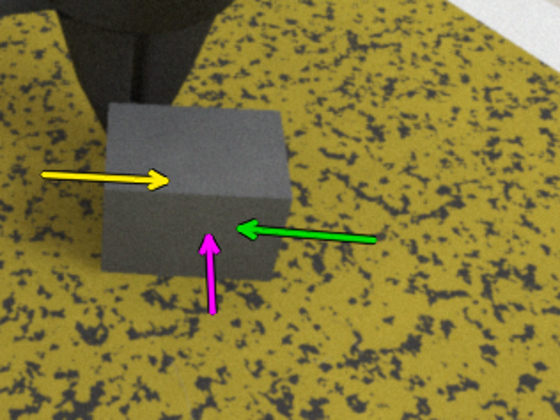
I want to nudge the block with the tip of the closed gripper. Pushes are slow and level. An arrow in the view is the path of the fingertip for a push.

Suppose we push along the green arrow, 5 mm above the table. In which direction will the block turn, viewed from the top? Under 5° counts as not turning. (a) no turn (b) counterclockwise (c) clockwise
a
